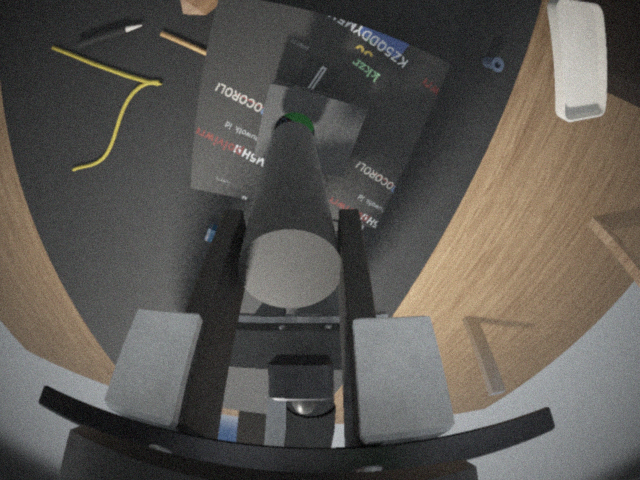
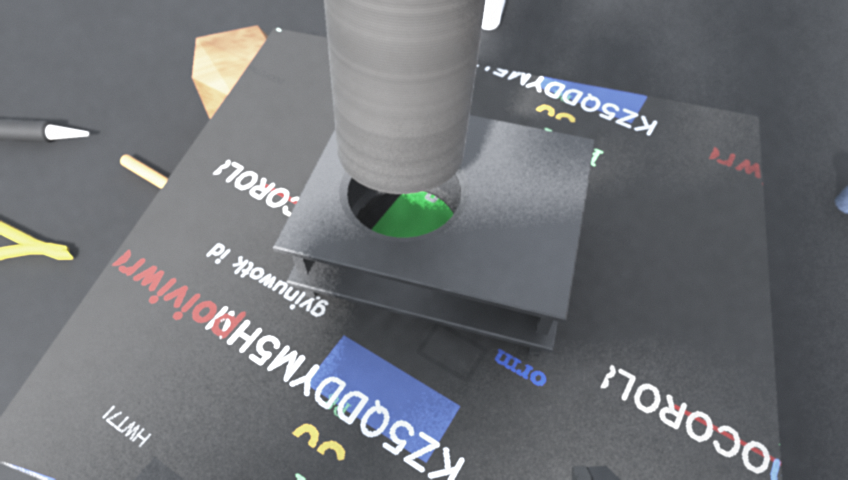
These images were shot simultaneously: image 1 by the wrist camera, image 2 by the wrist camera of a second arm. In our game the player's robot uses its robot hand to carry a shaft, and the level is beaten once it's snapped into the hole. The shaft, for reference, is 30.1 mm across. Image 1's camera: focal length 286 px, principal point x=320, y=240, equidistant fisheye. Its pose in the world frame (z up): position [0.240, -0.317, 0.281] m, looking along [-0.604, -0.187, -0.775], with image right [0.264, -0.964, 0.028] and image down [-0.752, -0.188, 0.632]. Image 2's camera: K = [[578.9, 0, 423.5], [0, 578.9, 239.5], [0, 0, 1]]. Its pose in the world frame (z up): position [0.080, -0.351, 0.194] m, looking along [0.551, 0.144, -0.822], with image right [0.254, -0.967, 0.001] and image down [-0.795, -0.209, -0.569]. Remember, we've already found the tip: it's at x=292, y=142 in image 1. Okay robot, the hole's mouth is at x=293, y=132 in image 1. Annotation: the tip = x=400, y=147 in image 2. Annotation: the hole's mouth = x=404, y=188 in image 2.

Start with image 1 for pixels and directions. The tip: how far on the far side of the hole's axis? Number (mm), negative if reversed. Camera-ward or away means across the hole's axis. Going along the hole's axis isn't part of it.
2
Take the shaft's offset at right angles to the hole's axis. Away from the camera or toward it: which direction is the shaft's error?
Away from the camera.
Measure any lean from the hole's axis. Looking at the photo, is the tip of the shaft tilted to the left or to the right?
To the left.
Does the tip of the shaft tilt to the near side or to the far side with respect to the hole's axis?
Far side
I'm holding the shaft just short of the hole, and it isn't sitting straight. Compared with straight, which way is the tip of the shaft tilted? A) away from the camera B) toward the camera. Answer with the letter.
A
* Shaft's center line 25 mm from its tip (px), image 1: x=291, y=153
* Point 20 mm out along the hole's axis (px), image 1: x=292, y=141
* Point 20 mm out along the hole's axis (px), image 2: x=401, y=134
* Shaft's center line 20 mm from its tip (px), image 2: x=402, y=76
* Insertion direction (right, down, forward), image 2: [0.00, 0.57, 0.82]
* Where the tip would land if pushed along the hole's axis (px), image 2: x=403, y=194
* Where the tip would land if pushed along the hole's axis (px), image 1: x=293, y=134
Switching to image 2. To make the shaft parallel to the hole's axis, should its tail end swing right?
No
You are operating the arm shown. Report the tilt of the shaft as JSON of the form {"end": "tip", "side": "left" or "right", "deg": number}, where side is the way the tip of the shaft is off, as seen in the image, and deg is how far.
{"end": "tip", "side": "left", "deg": 3}
